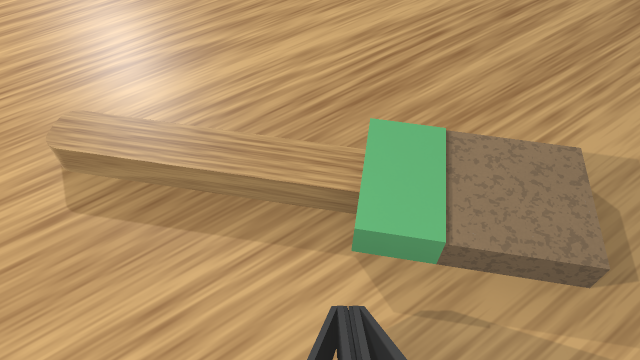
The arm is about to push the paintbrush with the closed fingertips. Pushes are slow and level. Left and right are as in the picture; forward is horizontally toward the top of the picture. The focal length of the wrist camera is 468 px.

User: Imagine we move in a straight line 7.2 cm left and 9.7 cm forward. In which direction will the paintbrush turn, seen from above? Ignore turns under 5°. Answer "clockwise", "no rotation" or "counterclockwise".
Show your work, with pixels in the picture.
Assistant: The push goes from (347, 326) to (151, 78).
In the picture, it goes mostly up.
The center of mass is at (362, 181).
The push's line passes left of the center of mass.
Pushing up, left of the center of mass, turns it clockwise.
Answer: clockwise
